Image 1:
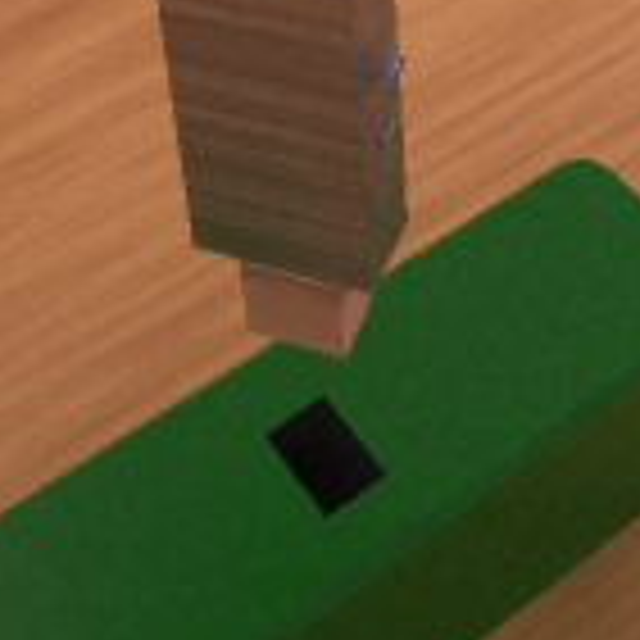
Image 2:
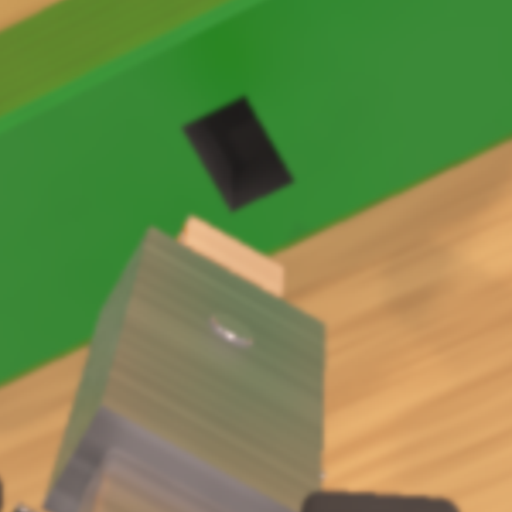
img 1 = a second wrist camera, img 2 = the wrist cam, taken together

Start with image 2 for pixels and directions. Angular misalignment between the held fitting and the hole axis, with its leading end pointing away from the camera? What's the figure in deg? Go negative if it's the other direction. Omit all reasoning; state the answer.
5.7
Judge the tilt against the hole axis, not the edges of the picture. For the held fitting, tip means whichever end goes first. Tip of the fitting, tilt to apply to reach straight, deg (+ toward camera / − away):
5.7°
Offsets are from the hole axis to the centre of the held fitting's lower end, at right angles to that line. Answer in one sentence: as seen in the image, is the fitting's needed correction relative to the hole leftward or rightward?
Its needed correction is rightward.
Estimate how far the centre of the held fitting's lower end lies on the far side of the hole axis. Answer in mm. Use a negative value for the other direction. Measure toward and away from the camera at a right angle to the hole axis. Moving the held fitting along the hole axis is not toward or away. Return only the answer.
0.8
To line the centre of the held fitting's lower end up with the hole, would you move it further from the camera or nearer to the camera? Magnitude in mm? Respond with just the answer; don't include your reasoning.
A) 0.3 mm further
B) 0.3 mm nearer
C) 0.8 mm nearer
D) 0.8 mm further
C
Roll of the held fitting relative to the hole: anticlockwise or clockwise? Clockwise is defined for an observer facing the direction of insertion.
anticlockwise
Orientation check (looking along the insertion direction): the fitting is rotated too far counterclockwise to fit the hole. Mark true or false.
True
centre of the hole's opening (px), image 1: (325, 454)
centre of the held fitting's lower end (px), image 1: (309, 320)
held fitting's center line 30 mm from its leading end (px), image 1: (282, 48)
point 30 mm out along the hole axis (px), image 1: (323, 249)
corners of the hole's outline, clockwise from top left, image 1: (263, 435), (324, 395), (388, 475), (326, 518)
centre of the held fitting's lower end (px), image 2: (221, 268)
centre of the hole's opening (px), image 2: (238, 154)
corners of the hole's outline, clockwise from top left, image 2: (179, 126), (245, 93), (296, 182), (231, 213)
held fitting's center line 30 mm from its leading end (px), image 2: (194, 430)
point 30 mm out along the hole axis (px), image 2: (235, 309)
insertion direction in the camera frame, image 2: [0.03, -0.26, 0.97]
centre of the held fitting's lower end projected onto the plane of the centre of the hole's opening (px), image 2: (224, 161)
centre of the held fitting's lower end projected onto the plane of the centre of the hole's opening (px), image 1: (312, 464)
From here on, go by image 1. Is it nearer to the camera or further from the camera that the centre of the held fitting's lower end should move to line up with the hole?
further
